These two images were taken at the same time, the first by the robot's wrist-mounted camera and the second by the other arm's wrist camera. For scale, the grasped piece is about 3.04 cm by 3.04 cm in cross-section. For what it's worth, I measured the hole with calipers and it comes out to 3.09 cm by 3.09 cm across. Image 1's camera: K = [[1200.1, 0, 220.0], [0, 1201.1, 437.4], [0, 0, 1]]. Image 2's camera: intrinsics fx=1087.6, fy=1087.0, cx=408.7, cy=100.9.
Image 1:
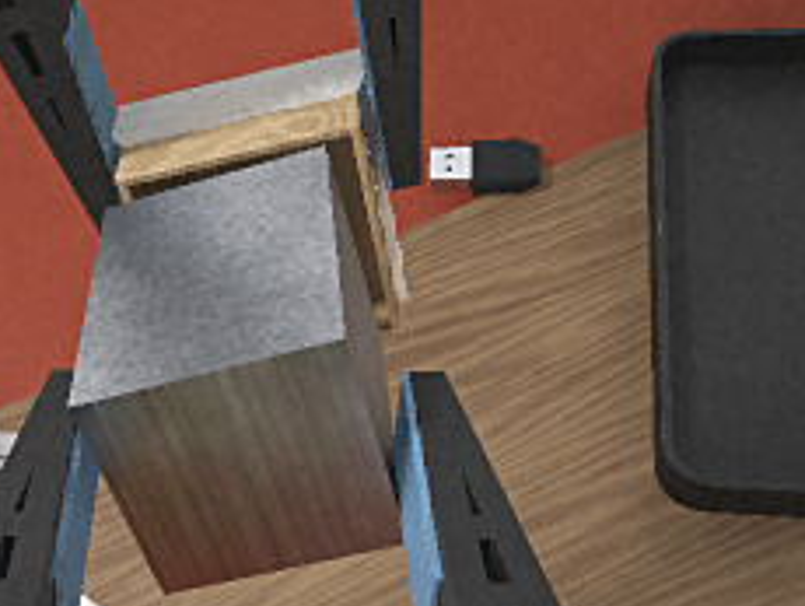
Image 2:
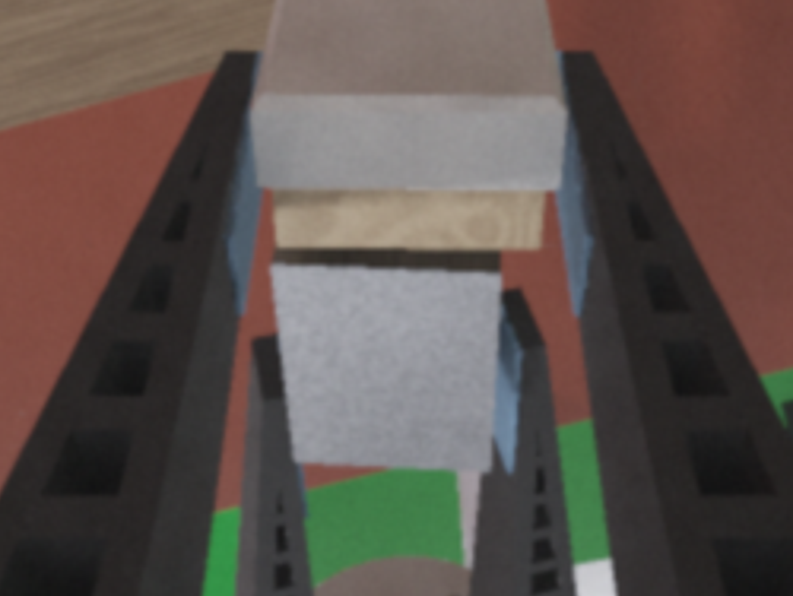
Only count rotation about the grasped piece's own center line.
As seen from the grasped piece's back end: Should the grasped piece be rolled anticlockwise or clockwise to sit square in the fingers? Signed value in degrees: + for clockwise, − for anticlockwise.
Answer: 17
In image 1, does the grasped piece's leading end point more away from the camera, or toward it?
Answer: away
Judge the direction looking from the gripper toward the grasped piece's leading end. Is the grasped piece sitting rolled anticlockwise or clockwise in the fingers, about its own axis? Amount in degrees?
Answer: 17 degrees anticlockwise
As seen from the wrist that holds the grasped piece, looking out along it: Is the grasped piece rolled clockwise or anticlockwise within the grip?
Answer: anticlockwise
